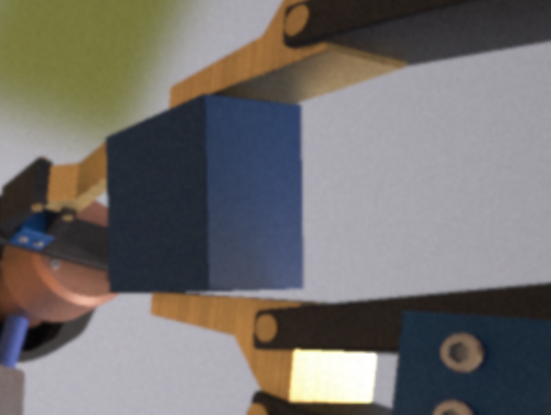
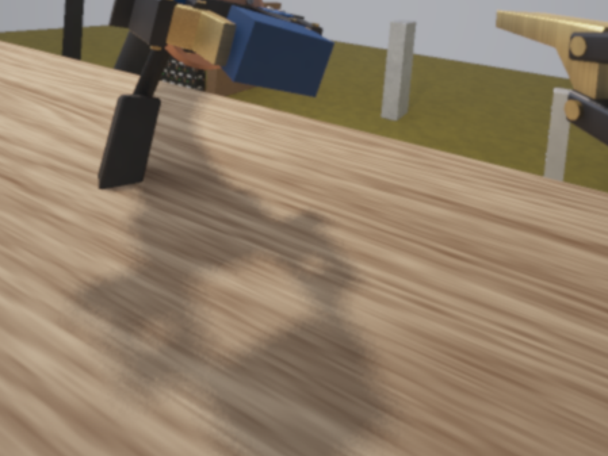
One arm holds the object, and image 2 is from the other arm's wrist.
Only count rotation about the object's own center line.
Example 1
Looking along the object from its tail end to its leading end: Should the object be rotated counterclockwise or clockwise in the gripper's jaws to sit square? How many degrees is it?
5° clockwise
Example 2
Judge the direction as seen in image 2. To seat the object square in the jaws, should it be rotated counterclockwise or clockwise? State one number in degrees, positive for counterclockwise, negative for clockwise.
5
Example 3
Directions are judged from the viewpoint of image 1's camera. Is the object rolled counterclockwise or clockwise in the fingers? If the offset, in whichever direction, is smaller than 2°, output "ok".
Counterclockwise
